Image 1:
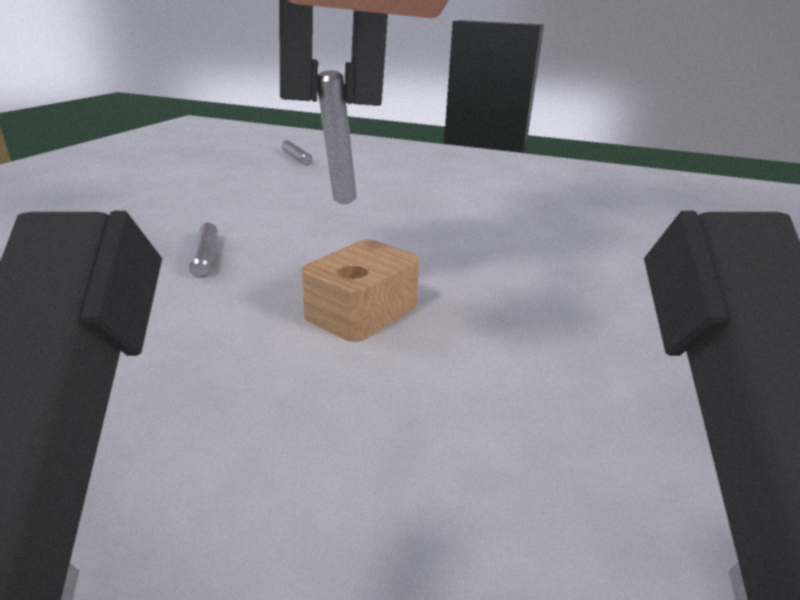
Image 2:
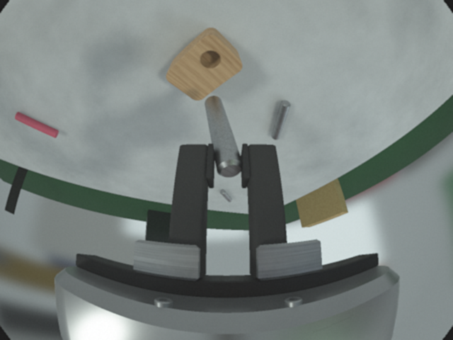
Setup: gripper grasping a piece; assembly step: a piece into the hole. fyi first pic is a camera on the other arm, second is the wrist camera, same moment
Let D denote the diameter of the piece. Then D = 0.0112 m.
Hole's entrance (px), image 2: [210, 60]
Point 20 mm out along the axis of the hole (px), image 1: [352, 230]
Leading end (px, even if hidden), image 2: [213, 102]
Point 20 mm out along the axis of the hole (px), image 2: [210, 72]
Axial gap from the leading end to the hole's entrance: 27.9 mm

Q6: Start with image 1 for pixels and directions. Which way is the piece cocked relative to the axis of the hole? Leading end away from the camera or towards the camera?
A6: Away

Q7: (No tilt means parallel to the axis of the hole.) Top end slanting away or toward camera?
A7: toward

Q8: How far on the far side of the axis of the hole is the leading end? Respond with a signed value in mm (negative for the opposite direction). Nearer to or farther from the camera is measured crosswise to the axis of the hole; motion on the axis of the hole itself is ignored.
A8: 17.9

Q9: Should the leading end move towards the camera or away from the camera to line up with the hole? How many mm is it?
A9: Towards, 17.9 mm
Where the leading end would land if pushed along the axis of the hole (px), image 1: [345, 254]
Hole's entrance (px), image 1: [352, 271]

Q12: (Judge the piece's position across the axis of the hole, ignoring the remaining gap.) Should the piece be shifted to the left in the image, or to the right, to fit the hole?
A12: It should be shifted to the right.

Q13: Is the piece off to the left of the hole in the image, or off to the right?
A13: It's off to the left.
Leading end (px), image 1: [345, 200]
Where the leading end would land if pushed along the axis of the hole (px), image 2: [212, 81]
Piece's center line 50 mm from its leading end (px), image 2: [227, 158]
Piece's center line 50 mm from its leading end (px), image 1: [331, 90]

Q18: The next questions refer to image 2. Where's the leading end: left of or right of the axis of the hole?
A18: Right
